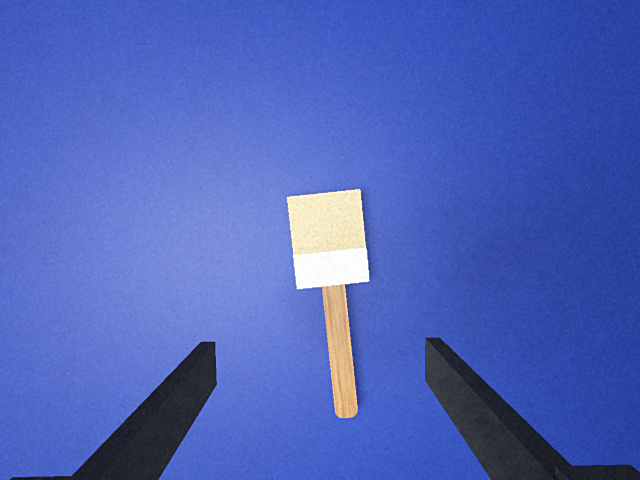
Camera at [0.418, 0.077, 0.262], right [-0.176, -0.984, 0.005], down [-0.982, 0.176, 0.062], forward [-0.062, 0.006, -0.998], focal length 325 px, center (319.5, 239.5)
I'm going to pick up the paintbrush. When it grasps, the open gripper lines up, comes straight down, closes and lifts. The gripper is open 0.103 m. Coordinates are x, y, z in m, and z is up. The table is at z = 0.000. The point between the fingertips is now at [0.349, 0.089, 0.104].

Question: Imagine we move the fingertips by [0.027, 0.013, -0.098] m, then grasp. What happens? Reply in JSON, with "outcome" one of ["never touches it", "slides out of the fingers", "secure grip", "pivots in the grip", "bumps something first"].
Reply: {"outcome": "bumps something first"}

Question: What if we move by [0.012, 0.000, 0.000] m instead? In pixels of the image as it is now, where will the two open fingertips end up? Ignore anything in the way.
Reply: [212, 338] and [420, 334]

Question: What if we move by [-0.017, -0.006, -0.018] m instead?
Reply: [244, 375] and [429, 372]

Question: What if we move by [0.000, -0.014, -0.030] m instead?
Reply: [255, 335] and [429, 331]

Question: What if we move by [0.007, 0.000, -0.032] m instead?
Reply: [231, 326] and [404, 323]
